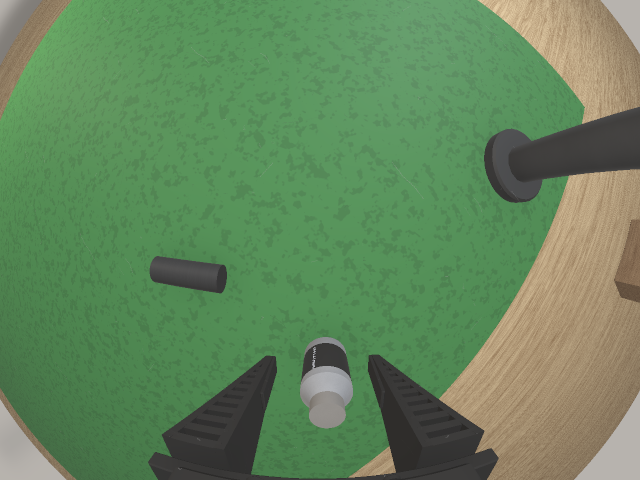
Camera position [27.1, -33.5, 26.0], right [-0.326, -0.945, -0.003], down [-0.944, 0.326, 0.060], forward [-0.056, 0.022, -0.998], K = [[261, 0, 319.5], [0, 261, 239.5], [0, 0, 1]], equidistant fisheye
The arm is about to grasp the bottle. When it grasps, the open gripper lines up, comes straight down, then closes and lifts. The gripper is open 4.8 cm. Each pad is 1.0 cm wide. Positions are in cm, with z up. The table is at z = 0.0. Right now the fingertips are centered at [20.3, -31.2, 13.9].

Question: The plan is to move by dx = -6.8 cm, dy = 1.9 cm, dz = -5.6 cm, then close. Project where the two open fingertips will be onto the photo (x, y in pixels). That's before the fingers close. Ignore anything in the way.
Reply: [297, 401] and [356, 400]

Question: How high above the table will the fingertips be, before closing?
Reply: 8.3 cm

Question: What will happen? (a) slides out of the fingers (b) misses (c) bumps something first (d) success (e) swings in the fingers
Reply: d

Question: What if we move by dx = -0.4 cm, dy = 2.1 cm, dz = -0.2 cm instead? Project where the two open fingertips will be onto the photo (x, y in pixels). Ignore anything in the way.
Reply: [246, 376] and [333, 378]

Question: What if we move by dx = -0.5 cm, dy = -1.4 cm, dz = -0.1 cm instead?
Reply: [304, 363] and [393, 360]

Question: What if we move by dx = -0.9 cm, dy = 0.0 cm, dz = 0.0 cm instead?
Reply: [282, 377] and [372, 375]

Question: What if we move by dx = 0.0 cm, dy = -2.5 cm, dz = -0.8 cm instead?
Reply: [322, 345] and [408, 340]
